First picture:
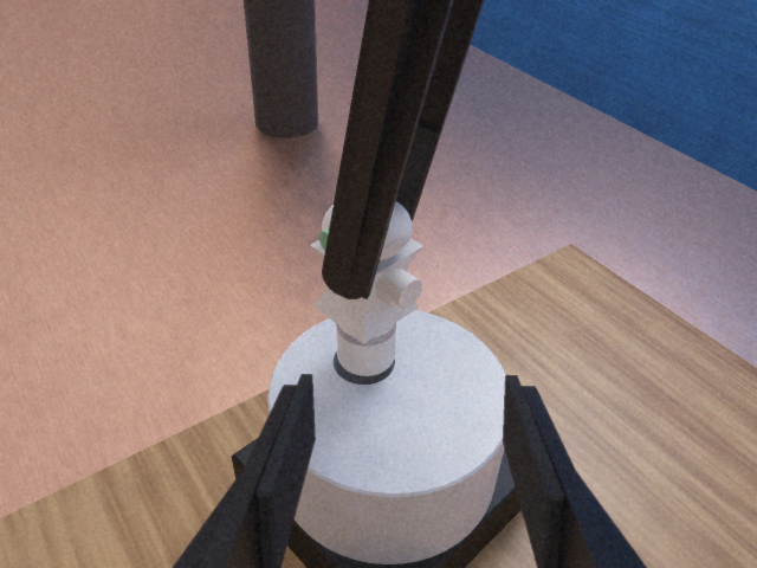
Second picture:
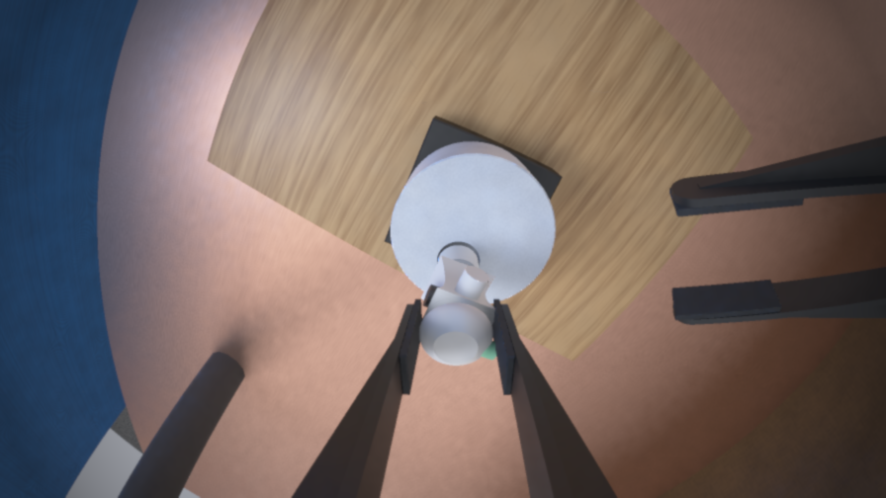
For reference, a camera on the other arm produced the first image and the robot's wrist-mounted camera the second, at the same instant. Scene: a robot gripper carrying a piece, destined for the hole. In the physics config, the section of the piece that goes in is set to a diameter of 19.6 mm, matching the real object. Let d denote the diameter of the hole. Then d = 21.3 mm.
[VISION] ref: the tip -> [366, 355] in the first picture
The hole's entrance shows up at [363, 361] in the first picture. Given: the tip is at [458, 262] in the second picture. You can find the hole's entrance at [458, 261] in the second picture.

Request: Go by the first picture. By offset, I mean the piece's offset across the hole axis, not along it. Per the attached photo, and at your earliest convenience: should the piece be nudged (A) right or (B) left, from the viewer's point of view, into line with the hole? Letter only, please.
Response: B
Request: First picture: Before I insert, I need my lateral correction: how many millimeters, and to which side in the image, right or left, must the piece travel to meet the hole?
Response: 1 mm, left
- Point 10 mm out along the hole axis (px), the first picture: [364, 340]
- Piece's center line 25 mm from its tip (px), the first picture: [366, 300]
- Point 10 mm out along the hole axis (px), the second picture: [458, 271]
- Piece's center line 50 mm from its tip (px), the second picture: [456, 329]
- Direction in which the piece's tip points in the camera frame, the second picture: [0.05, -0.46, 0.89]
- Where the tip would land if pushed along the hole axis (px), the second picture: [458, 259]
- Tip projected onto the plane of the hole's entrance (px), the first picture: [365, 361]
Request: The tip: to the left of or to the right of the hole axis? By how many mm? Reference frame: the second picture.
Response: 0 mm
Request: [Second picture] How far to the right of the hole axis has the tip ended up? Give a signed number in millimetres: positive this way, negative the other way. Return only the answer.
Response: 0
